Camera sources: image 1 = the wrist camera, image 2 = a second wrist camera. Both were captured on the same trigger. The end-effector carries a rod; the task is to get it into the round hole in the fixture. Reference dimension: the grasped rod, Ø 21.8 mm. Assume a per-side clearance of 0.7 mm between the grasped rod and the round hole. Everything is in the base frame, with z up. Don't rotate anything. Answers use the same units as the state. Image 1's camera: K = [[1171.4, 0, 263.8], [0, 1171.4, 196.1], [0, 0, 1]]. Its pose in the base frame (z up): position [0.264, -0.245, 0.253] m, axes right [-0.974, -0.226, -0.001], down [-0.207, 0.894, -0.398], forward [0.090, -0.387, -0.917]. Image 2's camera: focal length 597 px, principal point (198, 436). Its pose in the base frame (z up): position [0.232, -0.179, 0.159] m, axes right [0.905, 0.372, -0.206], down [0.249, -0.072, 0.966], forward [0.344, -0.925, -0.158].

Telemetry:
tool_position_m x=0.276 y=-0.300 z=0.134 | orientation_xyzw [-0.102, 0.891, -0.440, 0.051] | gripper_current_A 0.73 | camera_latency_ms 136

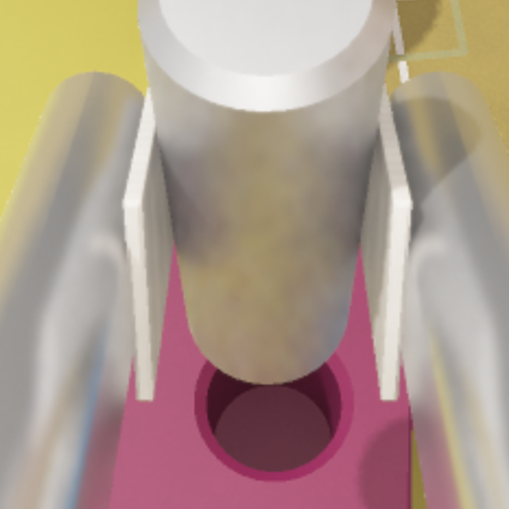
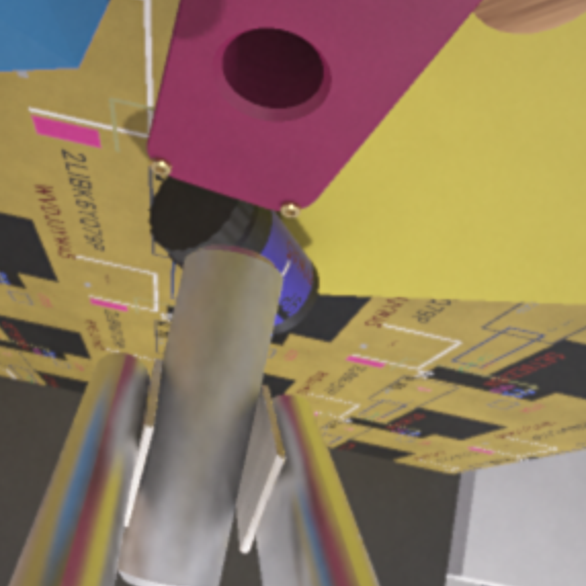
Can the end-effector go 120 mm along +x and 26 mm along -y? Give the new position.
x=0.396 y=-0.326 z=0.134
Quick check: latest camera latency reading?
136 ms
